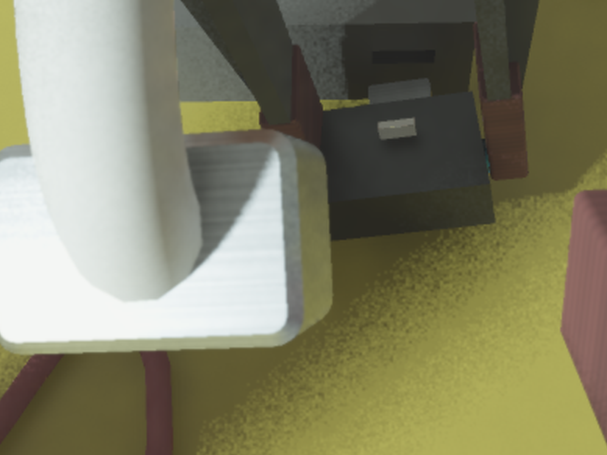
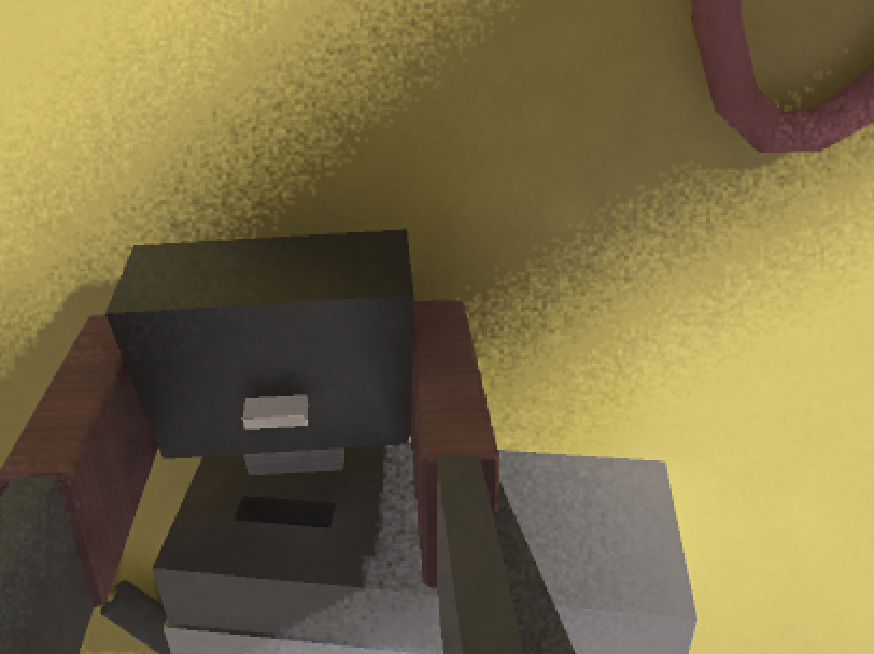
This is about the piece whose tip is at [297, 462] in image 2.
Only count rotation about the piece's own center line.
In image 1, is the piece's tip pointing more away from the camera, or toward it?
away
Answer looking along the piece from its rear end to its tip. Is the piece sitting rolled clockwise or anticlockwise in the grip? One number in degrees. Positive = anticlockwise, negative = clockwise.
0
